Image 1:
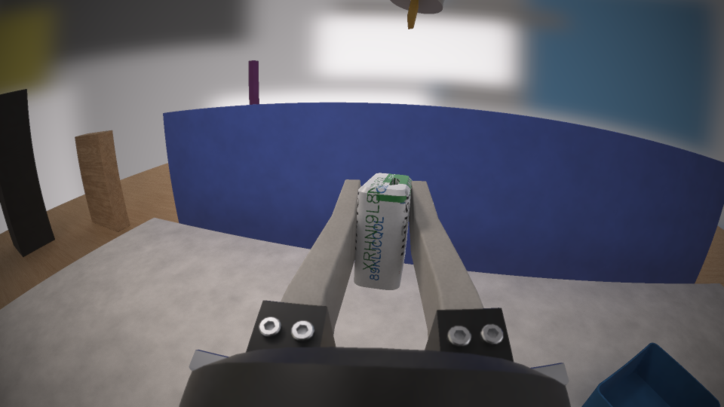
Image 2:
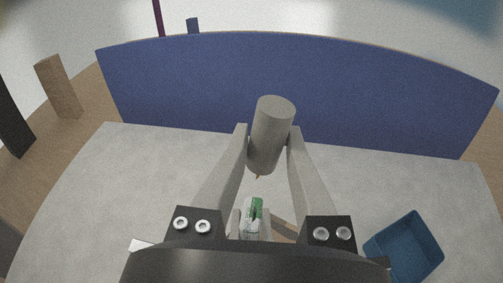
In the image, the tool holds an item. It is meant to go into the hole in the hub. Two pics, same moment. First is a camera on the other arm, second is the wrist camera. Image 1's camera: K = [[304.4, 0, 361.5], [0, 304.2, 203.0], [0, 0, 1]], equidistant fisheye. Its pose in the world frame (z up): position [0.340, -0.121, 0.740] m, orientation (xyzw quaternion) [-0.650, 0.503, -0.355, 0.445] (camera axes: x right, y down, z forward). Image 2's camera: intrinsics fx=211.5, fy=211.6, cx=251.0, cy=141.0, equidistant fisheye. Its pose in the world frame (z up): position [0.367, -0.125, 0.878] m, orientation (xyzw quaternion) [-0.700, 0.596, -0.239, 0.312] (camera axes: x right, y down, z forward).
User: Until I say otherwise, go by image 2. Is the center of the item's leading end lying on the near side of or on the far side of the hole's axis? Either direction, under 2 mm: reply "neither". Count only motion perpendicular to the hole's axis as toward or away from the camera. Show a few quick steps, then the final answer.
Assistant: Image 2: tip at (258, 171), hole at (254, 214)
Image 1: tip at (410, 24), hole at (395, 181)
Let g be the gap along the axis, d the offset away from image 2's camera, and s the offset to the right in image 2
s ≈ 2.2 mm
In image 2 it looks 28.7 mm out along the axis: 0.55 g + 0.84 d - 0.01 s = 28.7
In image 1 it looks 58.1 mm out along the axis: 0.99 g + 0.17 d + 0.01 s = 58.1
Solving: g = 59.5 mm, d = -4.8 mm
Answer: Near side
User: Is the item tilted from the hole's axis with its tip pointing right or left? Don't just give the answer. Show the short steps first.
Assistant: Tip at (258, 171)
50 mm back along its center line: (276, 107)
If it were straight, that would be at (259, 103)
The difference has a component of 16.8 px right
At about 1.91 px/mm, that's 16.8 / 1.91 = 8.8 mm
Its tail end leans asin(8.8 / 50) = 10° that way, so its tip points left
Answer: Left
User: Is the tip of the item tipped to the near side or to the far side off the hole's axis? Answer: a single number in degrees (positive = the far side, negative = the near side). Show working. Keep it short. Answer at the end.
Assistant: Tip at (258, 171)
50 mm back along its center line: (276, 107)
If it were straight, that would be at (259, 103)
The difference has a component of 2.7 px to the near side
At about 0.88 px/mm, that's 2.7 / 0.88 = 3.1 mm
Its tail end leans asin(3.1 / 50) = 4° that way, so its tip points to the far side
Answer: 4
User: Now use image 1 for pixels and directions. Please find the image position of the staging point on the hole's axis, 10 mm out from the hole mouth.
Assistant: (397, 155)
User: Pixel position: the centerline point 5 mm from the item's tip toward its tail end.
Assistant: (413, 12)
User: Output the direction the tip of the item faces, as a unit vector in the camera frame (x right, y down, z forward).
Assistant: [-0.22, 0.92, 0.31]
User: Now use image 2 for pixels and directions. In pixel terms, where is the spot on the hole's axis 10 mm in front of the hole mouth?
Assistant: (254, 207)
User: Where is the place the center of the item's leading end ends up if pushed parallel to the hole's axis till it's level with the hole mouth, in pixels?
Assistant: (256, 218)
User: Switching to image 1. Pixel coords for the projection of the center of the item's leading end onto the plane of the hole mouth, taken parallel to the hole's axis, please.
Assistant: (401, 184)
